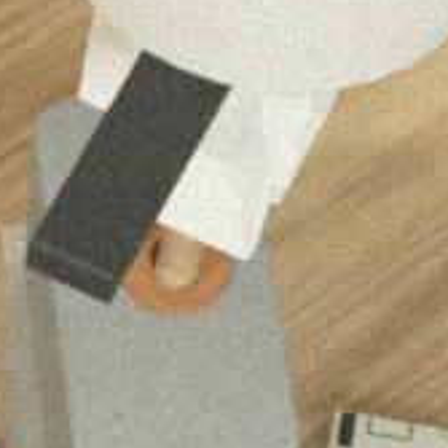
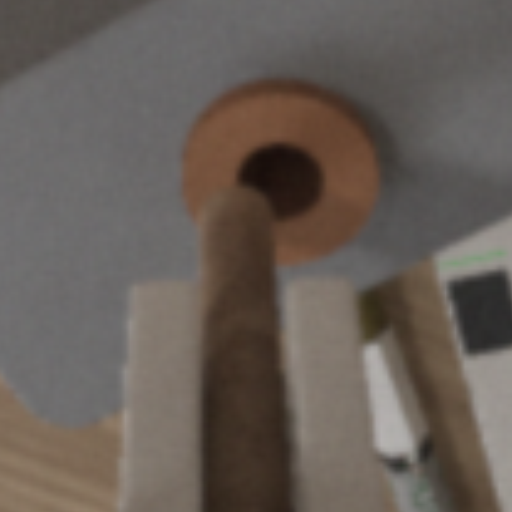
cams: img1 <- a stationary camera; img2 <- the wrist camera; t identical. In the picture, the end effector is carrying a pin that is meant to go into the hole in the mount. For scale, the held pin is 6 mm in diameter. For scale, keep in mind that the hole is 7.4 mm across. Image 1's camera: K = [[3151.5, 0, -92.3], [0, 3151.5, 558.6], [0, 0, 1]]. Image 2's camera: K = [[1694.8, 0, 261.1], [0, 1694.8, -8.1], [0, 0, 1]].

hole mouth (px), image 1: (174, 257)
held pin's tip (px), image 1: (175, 271)
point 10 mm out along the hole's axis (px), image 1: (179, 221)
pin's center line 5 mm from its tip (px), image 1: (180, 252)
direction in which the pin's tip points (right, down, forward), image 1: [-0.06, 0.46, 0.89]
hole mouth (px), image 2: (279, 182)
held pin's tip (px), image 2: (236, 216)
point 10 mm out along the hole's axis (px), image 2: (278, 248)
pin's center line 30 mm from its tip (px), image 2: (246, 471)
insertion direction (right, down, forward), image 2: [0.02, -0.41, 0.91]
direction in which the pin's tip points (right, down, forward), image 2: [-0.04, -0.44, 0.90]
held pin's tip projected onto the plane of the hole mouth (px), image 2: (237, 199)
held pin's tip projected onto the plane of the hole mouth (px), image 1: (174, 280)
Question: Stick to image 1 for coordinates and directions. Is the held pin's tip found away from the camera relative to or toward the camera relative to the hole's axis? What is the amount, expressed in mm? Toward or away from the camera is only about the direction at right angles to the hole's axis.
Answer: toward, 3.9 mm
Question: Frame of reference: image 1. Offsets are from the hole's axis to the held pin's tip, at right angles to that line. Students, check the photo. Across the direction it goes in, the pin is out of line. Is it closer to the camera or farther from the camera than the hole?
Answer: Closer
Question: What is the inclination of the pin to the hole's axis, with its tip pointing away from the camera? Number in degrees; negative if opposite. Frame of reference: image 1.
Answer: -2
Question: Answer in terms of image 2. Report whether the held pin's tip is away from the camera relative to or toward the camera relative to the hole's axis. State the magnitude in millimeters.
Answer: away, 1.8 mm
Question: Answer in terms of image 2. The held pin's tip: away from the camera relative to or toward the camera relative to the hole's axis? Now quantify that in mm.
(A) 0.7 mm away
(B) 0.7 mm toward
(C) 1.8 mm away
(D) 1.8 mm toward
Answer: C
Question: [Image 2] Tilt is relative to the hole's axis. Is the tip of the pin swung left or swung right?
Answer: It's swung left.
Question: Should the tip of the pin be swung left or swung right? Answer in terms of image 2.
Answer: It should be swung right.
